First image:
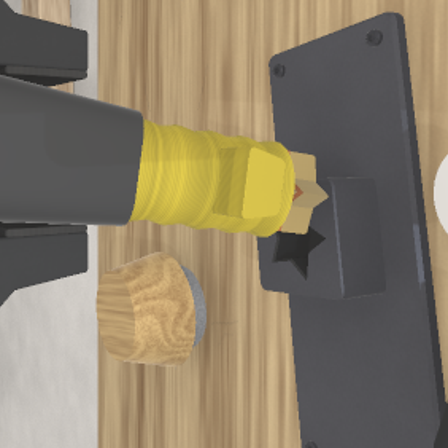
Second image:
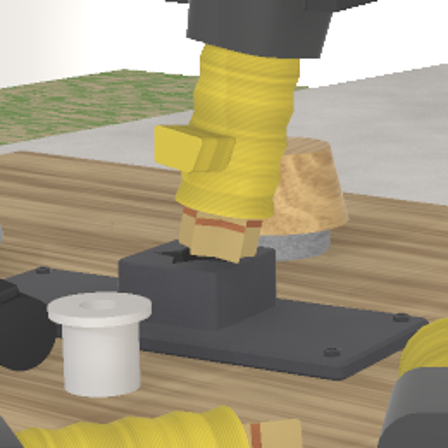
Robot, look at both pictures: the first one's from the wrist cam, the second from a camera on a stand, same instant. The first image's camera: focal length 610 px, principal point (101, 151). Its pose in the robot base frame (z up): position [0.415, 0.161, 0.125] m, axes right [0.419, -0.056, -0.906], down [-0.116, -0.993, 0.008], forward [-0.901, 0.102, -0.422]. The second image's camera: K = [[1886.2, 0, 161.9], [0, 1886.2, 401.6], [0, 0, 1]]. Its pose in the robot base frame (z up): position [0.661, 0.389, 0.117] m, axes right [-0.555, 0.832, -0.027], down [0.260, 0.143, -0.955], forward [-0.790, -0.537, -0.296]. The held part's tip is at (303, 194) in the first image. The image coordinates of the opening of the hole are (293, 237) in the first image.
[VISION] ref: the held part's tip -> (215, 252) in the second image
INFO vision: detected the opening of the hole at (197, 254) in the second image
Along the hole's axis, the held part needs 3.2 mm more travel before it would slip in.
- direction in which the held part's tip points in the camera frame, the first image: [0.94, 0.14, 0.30]
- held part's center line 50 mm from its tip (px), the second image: (255, 34)
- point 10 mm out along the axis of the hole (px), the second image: (196, 212)
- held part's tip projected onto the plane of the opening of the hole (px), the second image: (216, 266)
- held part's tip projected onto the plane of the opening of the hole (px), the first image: (314, 193)
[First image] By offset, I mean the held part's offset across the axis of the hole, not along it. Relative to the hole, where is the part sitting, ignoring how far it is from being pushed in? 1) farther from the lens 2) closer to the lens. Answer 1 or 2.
2
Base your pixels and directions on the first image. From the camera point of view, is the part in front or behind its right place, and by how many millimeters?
In front, 9 mm
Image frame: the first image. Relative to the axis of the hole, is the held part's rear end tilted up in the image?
yes
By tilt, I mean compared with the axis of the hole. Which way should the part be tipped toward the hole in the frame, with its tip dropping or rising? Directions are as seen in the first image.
rising
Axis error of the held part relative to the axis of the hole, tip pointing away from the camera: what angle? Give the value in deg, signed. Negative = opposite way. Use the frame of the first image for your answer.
-6
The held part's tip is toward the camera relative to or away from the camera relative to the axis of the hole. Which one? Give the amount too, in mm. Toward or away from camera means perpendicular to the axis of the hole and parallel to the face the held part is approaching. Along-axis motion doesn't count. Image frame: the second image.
toward, 13 mm
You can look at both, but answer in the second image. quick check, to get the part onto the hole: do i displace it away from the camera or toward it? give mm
away from the camera, 13 mm
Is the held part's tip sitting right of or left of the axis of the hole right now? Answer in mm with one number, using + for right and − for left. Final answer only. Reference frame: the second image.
4
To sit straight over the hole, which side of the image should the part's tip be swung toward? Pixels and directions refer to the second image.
Right
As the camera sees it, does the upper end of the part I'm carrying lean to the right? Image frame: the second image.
Yes
